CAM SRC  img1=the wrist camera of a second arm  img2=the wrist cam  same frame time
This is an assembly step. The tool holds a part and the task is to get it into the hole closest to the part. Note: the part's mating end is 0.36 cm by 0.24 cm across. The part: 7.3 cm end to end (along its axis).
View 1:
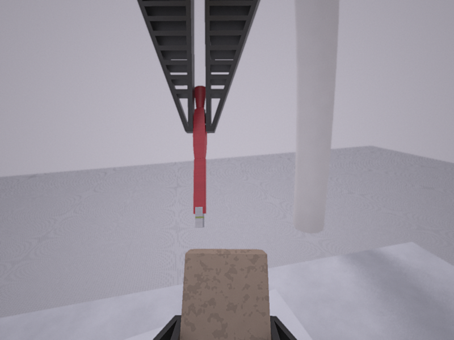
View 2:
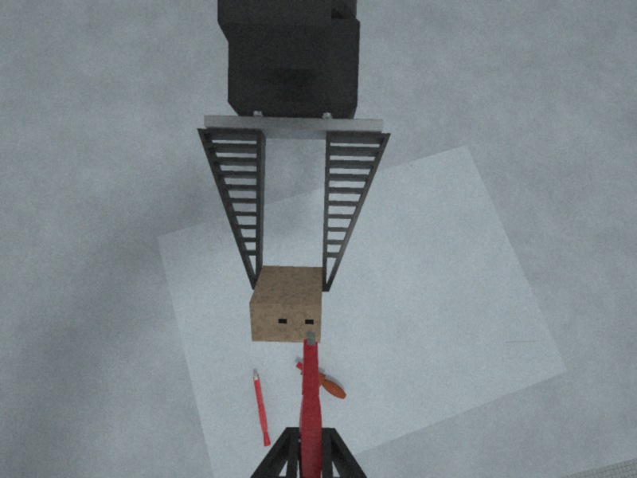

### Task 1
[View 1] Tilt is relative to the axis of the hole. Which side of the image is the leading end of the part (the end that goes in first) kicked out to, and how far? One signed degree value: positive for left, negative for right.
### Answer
-2°
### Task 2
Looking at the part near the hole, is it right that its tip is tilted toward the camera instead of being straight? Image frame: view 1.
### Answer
No
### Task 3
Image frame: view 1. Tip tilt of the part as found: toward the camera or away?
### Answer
As found, the tip is tilted 2° away from the camera.
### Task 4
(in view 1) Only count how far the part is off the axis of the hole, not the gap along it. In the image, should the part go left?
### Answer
No
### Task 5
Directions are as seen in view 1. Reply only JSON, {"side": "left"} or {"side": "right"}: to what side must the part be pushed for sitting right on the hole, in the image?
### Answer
{"side": "right"}
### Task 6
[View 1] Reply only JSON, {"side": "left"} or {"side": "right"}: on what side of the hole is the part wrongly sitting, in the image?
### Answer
{"side": "left"}
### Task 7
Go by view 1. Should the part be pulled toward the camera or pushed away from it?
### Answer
pushed
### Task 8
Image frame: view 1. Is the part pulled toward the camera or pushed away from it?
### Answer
pulled
